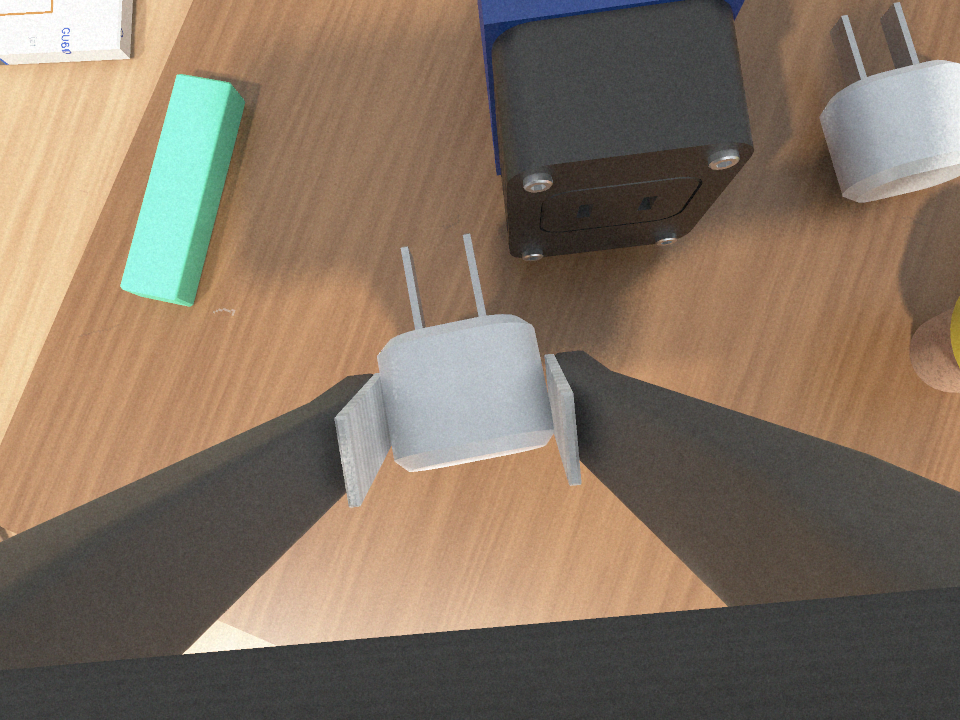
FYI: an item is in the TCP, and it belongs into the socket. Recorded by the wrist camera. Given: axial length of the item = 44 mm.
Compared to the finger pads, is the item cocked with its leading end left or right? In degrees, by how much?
left, 5 degrees

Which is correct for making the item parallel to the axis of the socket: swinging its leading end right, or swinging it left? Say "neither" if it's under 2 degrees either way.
right

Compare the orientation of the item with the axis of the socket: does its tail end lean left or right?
right

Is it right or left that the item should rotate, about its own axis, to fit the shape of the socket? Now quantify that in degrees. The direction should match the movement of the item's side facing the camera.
0 degrees

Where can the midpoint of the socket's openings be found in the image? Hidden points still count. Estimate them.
(615, 207)

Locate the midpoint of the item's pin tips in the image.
(436, 244)

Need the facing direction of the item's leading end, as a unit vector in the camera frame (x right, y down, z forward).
[-0.19, -0.97, 0.18]

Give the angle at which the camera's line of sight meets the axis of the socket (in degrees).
71 degrees

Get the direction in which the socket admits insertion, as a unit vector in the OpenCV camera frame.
[-0.10, -0.99, 0.11]

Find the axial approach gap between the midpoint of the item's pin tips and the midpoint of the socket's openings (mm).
4 mm

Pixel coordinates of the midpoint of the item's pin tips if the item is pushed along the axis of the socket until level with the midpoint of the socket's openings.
(435, 226)

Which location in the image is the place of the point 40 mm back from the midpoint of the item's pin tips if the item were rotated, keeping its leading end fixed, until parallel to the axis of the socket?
(456, 440)
